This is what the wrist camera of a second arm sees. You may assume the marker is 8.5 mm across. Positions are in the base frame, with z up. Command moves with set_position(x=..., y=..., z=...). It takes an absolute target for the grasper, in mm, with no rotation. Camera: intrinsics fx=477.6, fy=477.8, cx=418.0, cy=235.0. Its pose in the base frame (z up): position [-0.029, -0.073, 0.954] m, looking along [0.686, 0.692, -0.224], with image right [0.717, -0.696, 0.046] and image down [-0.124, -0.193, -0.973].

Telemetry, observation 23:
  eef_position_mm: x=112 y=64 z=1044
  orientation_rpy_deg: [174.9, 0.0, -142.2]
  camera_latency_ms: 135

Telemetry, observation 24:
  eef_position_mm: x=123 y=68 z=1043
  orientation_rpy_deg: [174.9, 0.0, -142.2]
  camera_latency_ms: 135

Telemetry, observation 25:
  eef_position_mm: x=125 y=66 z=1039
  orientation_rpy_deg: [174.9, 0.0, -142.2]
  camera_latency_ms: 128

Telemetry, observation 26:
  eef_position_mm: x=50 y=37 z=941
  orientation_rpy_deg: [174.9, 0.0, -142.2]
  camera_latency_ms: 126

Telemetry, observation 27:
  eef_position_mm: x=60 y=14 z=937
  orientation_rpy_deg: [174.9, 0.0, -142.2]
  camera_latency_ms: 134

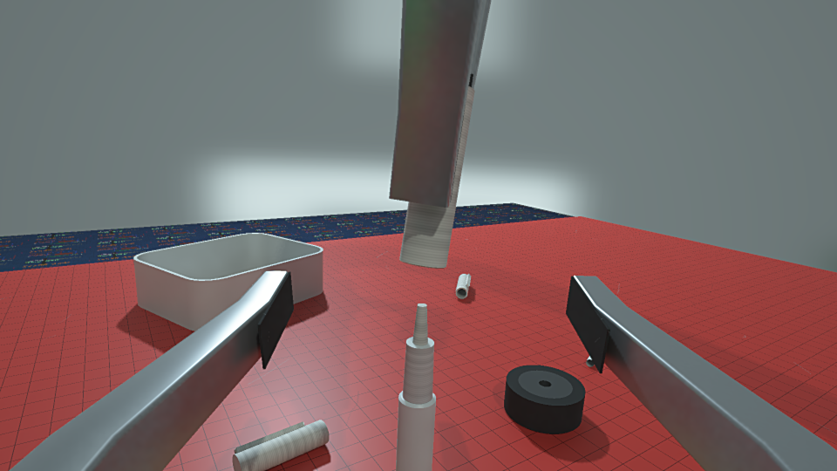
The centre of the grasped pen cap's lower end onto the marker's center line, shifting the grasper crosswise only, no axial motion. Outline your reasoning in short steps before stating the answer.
Now at x=60 y=14 z=937
Move by x=2 y=2 z=0
x: 60 + 2 = 62
y: 14 + 2 = 16
z: 937 + 0 = 937
So: set_position(x=62, y=16, z=937)

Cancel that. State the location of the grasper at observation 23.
x=112 y=64 z=1044
